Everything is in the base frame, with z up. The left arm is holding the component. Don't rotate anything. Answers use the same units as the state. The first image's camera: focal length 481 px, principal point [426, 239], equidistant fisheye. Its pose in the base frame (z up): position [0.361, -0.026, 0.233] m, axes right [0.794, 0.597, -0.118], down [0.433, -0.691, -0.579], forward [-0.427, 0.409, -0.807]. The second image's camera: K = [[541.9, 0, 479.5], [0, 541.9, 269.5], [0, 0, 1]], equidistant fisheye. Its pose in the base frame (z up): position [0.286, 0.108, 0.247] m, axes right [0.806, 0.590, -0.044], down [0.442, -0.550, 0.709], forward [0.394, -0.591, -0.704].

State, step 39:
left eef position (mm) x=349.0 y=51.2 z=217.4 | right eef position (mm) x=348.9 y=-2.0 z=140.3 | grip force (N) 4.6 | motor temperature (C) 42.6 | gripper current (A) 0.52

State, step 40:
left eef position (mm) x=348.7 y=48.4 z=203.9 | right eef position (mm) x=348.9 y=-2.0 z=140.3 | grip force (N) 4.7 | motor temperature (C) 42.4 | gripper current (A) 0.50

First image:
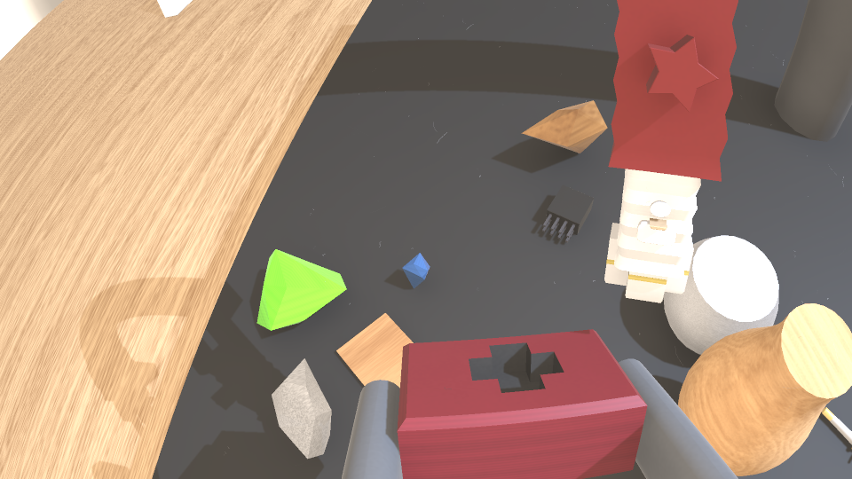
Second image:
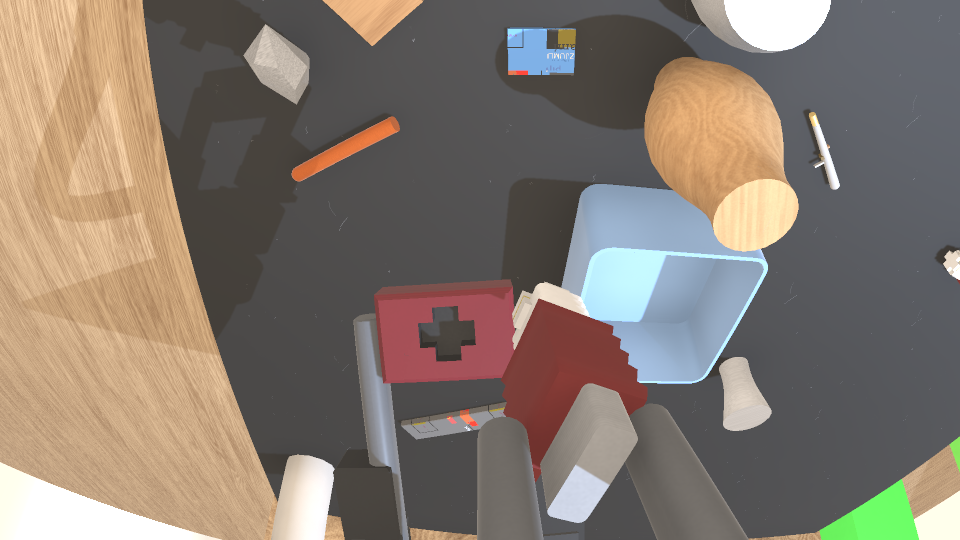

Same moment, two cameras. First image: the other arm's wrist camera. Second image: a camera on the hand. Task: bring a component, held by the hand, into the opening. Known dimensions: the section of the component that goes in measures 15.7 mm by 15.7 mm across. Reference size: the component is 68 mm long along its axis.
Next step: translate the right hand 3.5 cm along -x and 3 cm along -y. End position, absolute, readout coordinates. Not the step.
x=313.9 y=-32.0 z=140.3

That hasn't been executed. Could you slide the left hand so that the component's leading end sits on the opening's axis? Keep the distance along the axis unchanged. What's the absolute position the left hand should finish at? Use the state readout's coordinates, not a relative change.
x=331.8 y=27.0 z=210.5

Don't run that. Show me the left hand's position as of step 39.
x=349.0 y=51.2 z=217.4
